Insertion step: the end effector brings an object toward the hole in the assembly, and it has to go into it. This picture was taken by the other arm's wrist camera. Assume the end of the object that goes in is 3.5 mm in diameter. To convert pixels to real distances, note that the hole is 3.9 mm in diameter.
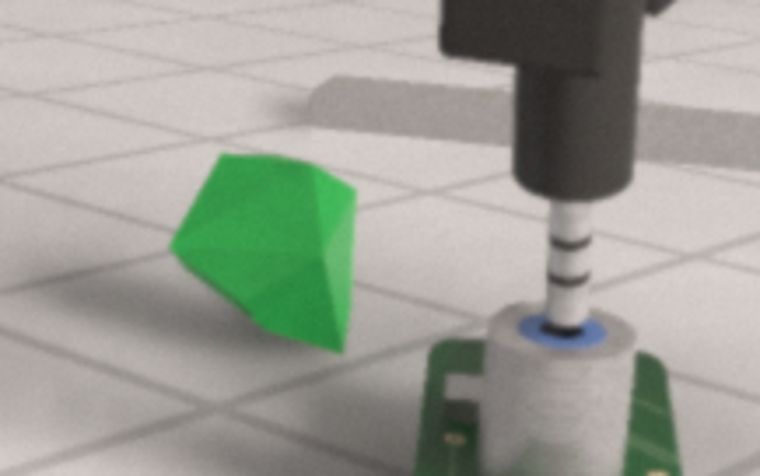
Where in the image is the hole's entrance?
(561, 330)
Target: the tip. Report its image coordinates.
(566, 318)
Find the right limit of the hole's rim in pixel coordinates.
(584, 332)
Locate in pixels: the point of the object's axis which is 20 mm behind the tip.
(575, 104)
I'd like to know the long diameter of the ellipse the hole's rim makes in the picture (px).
46 px
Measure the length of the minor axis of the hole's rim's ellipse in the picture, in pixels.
18 px
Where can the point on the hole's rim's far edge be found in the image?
(562, 321)
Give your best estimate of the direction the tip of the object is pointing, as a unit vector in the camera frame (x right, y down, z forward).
[0.03, 0.81, 0.58]
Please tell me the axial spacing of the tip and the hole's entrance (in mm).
1.4 mm
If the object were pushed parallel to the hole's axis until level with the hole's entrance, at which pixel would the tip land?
(564, 334)
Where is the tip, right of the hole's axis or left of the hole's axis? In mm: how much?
right, 0.3 mm
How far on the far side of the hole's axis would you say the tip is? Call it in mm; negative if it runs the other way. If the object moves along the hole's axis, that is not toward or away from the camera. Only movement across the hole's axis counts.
-0.9
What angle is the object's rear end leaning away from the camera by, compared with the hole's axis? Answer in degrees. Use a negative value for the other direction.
-12
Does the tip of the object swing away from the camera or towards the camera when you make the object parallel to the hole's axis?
towards
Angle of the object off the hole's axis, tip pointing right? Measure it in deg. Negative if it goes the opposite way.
2
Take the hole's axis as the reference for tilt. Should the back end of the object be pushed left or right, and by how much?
Right, 2°
